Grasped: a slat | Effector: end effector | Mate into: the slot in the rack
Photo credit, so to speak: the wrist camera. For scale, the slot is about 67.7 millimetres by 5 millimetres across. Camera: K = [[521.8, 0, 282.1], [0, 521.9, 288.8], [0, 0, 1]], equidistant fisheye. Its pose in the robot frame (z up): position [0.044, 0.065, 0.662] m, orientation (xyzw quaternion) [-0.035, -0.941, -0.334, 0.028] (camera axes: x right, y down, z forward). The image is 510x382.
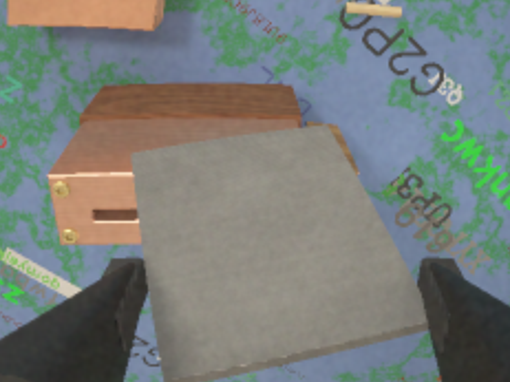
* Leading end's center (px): (231, 141)
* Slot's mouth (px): (179, 215)
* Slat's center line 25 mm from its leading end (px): (248, 190)
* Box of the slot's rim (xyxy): [92, 210, 267, 221]
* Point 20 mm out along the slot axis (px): (174, 244)
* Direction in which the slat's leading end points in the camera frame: [-0.27, -0.78, 0.57]
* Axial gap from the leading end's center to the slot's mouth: 8.5 mm
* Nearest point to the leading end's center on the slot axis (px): (177, 227)

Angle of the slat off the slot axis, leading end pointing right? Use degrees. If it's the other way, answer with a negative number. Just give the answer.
-14.0

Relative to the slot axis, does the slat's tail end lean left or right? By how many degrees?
14.0° right

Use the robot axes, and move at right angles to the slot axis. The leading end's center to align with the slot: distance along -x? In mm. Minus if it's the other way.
-23.3

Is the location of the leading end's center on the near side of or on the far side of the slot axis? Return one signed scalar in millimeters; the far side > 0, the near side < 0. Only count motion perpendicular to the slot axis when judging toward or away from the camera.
-36.0

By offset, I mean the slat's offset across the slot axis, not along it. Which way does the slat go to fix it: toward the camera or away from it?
Away from the camera, 36.0 mm.

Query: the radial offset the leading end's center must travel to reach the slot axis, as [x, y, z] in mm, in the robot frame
[23.3, 31.5, 0.0]

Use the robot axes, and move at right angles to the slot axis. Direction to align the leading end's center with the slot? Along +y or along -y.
+y

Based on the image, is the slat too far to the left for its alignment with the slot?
No

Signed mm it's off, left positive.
-15.5 mm

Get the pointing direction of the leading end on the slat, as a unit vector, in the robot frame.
[0.19, -0.26, -0.95]

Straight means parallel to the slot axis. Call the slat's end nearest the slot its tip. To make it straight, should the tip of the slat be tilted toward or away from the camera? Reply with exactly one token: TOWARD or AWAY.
AWAY

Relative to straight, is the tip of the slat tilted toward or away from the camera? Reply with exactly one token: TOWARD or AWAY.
TOWARD

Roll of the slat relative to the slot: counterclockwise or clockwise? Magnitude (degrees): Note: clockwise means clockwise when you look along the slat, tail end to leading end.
3.4° counterclockwise
